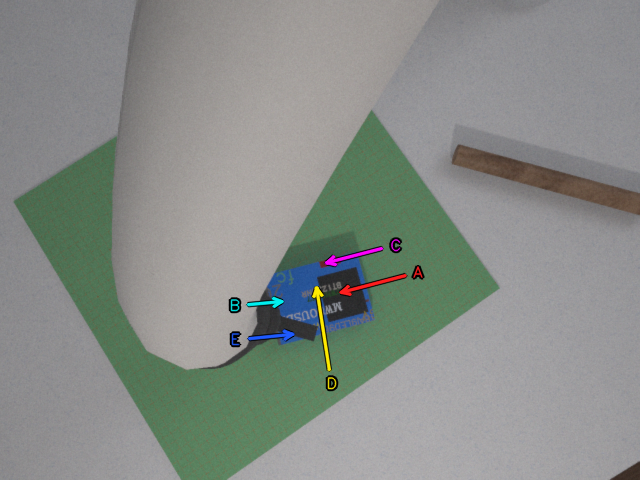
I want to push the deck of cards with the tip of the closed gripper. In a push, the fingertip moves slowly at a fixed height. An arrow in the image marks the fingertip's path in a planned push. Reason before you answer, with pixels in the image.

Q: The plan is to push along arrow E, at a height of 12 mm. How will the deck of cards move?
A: Center of mass: (318, 298)
Path: (249, 338) to (292, 334)
Looking along the push, its line passes 31 mm right of the center of mass.
Pushing on the right turns it counterclockwise.
Answer: It slides, and turns counterclockwise by about 15° (seen from above).
